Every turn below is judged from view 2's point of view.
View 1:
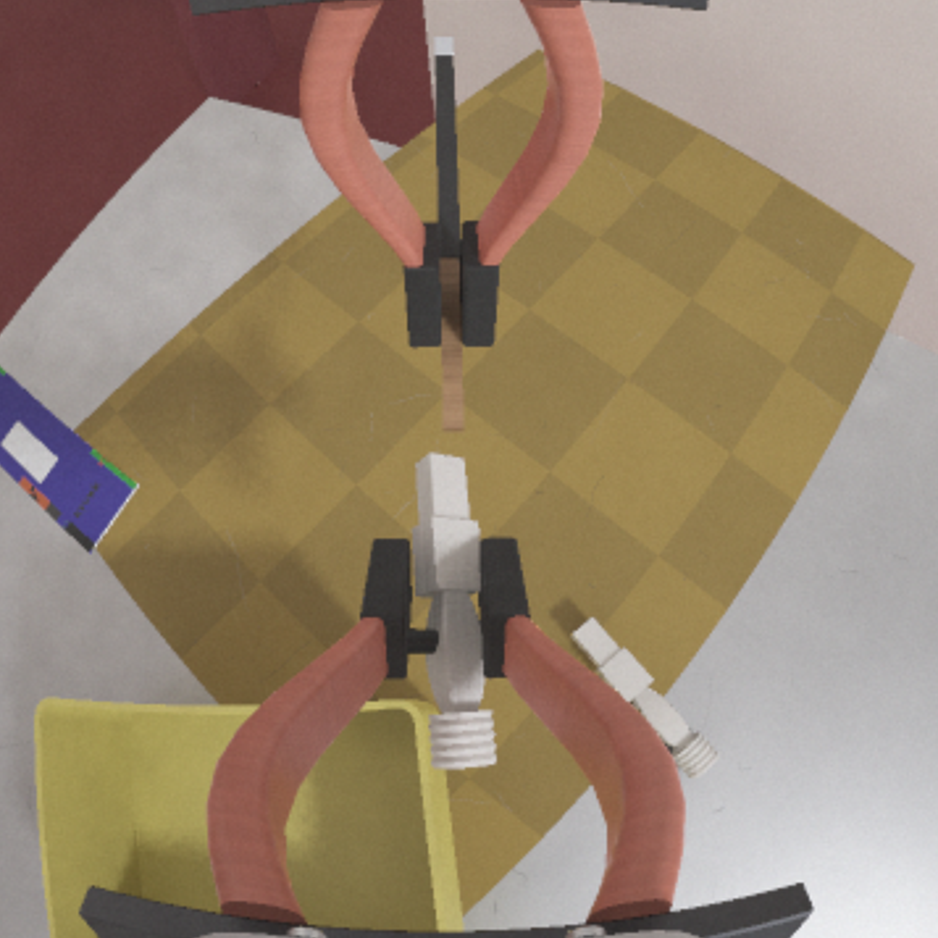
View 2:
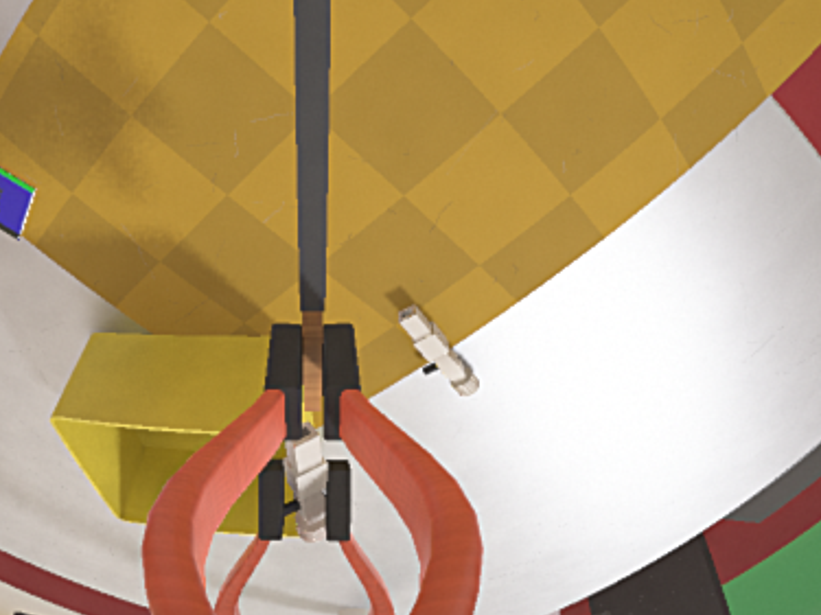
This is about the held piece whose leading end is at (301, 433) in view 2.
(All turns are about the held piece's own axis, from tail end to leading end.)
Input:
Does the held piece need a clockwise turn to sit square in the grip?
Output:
Yes
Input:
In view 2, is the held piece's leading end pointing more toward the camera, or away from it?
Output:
Toward
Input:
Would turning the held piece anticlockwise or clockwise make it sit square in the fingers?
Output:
Clockwise
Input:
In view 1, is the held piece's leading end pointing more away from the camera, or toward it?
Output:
Away
